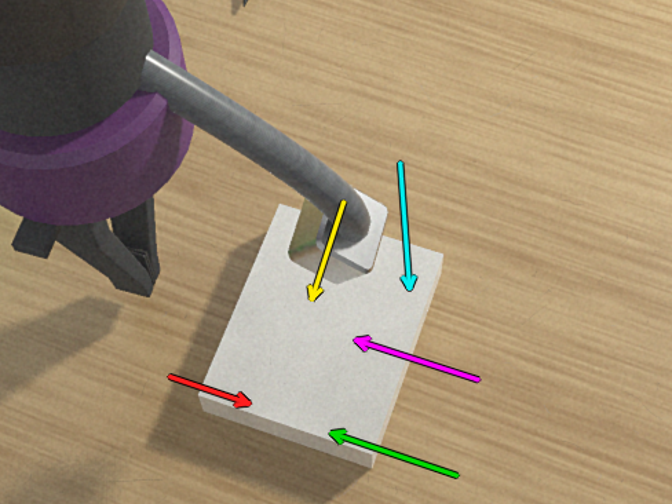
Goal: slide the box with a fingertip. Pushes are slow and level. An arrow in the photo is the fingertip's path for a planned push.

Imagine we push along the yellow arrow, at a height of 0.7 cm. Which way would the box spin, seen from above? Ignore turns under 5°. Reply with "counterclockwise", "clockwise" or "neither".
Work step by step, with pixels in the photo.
The push goes from (343, 202) to (311, 298).
In the photo, it goes mostly down.
The center of mass is at (324, 332).
The push's line passes left of the center of mass.
Pushing down, left of the center of mass, turns it counterclockwise.
Answer: counterclockwise
